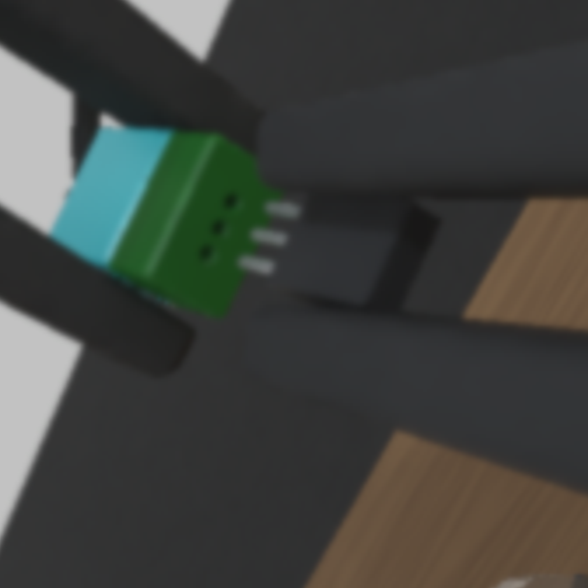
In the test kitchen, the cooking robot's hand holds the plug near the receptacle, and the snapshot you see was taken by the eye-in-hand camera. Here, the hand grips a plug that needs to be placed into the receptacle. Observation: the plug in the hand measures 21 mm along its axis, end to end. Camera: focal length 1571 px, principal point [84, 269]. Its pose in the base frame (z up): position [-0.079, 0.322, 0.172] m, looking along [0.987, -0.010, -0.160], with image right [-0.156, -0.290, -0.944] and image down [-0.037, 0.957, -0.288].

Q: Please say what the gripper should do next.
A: It's lined up and straight, so guide it straight in.
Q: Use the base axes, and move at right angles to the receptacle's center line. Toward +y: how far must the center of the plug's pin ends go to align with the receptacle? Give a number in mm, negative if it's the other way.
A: 0.0
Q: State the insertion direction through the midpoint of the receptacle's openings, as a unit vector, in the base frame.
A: [0.96, 0.00, 0.28]
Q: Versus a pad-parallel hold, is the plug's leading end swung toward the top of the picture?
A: yes
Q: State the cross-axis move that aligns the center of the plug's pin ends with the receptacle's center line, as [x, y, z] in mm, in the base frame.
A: [0.0, 0.0, -0.1]
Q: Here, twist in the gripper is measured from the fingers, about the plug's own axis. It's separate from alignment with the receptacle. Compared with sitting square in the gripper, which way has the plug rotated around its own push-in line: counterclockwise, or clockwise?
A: It has rotated clockwise, by 23.3 degrees.
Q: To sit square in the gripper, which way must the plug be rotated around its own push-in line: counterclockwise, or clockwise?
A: It must be rotated counterclockwise, by 23.3 degrees.
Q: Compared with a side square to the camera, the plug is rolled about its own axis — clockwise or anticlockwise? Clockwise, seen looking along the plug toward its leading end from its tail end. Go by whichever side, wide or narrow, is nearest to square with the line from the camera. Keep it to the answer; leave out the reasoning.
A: clockwise
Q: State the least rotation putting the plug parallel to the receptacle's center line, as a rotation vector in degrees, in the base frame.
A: [0, 0, 0]
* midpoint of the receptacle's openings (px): [220, 228]
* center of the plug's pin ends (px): [257, 234]
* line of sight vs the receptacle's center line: 29.8°
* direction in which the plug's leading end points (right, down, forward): [-0.41, -0.12, 0.90]
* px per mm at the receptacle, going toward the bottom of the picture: 11.3
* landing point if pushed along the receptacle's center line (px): [219, 227]
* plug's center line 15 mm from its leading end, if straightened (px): [358, 253]
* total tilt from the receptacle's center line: 0.1°
